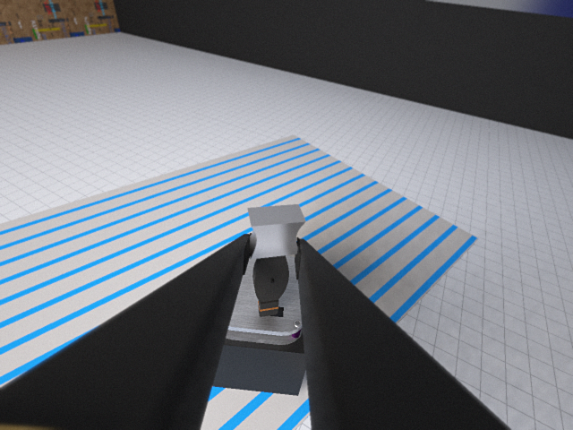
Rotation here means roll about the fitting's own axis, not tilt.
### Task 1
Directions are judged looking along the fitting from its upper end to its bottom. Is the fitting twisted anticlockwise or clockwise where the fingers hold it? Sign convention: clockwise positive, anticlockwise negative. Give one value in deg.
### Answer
-15.1

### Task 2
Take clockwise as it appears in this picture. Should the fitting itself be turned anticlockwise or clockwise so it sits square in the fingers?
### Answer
clockwise

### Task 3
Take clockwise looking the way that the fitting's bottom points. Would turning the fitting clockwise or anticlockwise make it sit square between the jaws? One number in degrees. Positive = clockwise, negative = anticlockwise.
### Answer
15.1

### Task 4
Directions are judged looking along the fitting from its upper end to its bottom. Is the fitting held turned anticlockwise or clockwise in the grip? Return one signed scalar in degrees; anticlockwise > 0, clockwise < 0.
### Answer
15.1
